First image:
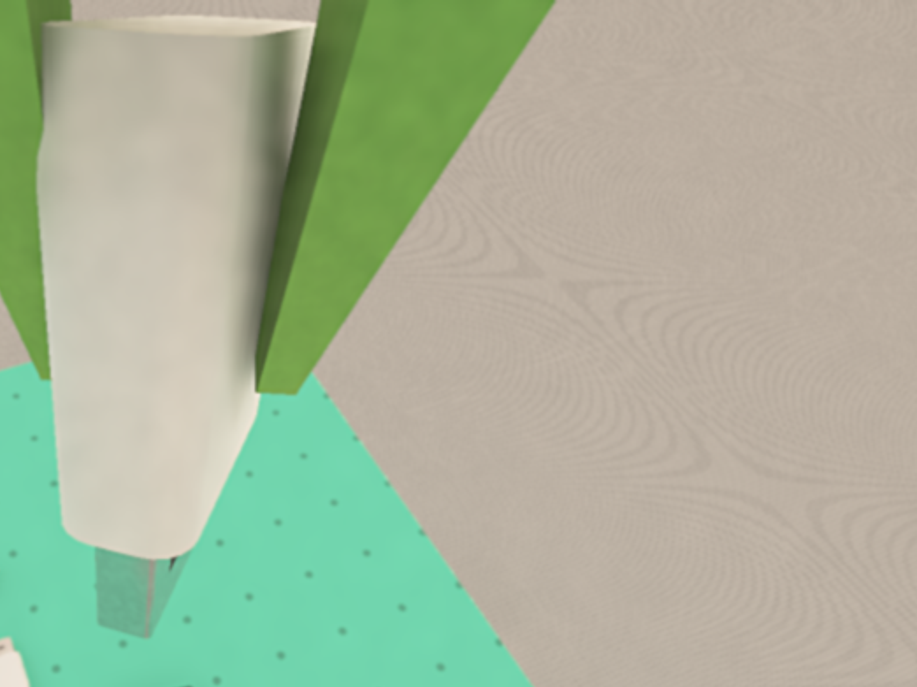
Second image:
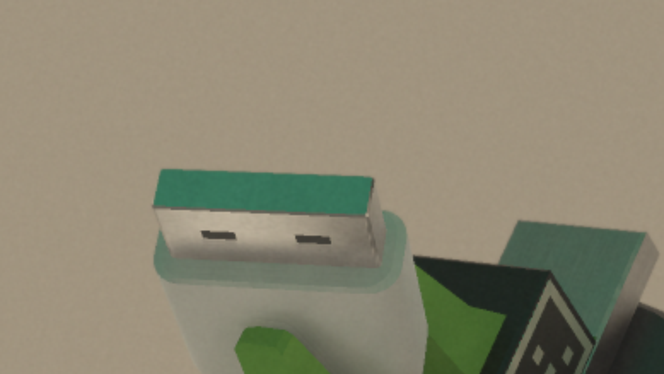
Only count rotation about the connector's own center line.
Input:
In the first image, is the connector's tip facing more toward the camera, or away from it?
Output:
Away

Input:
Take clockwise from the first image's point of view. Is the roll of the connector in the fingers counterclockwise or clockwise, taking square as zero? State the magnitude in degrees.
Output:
Clockwise, 16°

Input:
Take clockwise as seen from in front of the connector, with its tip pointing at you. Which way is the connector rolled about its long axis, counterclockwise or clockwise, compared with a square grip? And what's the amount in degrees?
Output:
Counterclockwise, 16°

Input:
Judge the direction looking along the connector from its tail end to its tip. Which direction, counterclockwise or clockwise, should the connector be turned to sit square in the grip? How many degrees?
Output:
Counterclockwise, 16°
